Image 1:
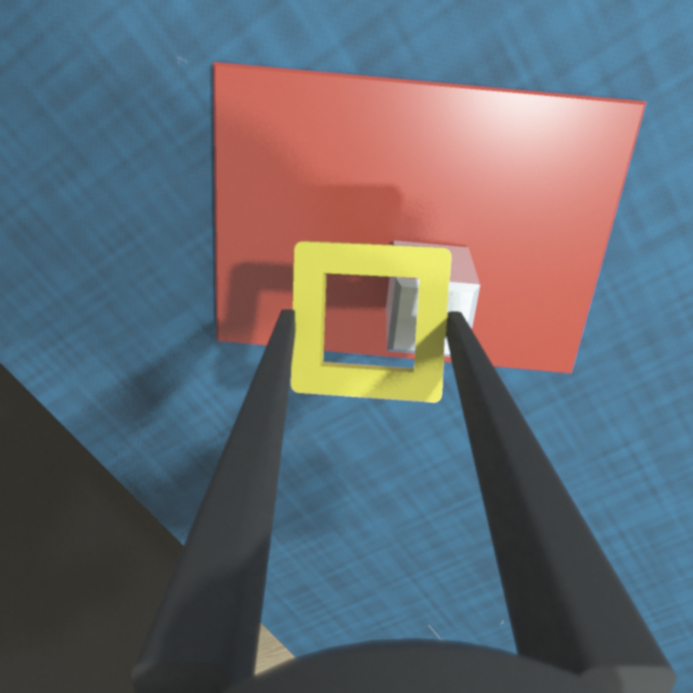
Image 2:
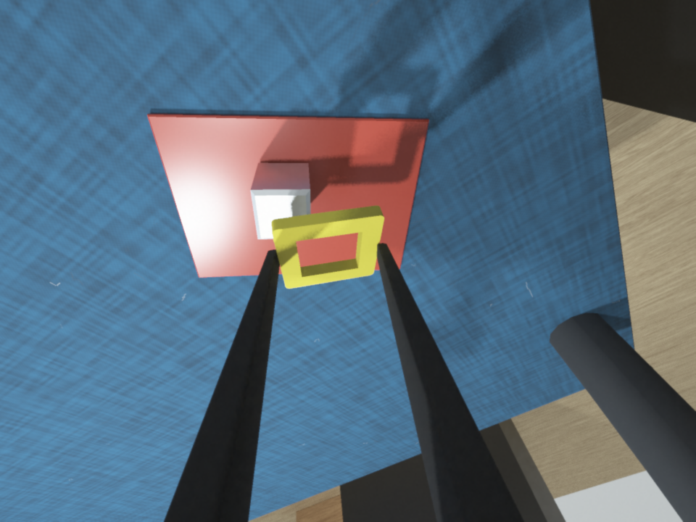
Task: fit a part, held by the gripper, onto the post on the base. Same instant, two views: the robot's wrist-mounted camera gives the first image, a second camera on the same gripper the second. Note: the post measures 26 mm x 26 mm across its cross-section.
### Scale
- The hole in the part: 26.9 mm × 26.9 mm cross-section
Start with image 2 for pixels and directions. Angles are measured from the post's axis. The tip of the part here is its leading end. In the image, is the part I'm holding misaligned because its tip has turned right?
No

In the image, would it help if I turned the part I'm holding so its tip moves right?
Yes

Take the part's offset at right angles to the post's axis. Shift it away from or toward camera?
Toward

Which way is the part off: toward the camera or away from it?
Away from the camera, 6 mm.

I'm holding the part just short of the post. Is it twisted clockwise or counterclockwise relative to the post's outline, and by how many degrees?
Counterclockwise, 4 degrees.

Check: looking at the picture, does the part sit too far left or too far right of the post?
Too far right

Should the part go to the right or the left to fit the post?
It should go to the left.

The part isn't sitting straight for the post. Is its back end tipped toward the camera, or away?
Away
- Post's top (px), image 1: (432, 321)
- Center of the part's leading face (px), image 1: (370, 319)
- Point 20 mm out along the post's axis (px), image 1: (436, 352)
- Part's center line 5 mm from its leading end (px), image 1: (368, 322)
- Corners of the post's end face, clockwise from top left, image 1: (401, 286), (473, 292), (461, 355), (393, 348)
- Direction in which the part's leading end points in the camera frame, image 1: [0.12, -0.19, 0.97]
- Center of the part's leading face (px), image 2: (327, 245)
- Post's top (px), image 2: (282, 217)
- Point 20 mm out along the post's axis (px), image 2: (280, 241)
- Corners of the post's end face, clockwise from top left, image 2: (255, 196), (305, 195), (307, 236), (261, 238)
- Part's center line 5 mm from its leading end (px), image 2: (329, 254)
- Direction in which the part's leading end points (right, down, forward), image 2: [-0.20, -0.80, 0.56]
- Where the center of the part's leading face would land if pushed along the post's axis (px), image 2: (325, 227)
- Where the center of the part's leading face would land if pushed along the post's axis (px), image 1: (371, 298)

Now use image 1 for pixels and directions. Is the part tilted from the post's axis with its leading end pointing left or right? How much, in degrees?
Right, 3 degrees

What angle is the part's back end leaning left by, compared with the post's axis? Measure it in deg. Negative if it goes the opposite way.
+3

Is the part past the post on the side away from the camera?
No
